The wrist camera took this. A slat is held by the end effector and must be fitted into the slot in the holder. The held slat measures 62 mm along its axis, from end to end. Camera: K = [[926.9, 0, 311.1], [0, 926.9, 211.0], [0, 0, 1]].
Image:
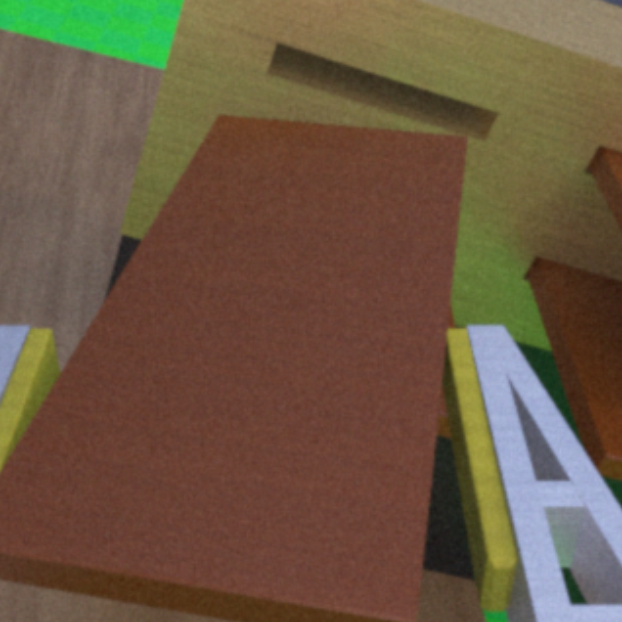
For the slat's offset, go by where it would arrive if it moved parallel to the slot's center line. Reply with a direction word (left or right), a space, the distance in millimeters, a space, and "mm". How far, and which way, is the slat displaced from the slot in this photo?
left 6 mm

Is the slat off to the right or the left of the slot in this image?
The left

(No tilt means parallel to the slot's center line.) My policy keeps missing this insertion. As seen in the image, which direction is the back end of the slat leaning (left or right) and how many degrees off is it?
Left, 11 degrees

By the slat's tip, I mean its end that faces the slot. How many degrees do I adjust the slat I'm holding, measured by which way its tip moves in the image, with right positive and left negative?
-11°

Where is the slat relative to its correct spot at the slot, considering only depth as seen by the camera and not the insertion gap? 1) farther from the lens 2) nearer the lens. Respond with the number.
2

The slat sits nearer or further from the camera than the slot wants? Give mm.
Nearer, 1 mm.

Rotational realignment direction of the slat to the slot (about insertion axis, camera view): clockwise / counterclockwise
clockwise

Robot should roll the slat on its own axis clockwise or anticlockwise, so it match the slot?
clockwise

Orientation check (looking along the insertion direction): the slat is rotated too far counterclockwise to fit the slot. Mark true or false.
True
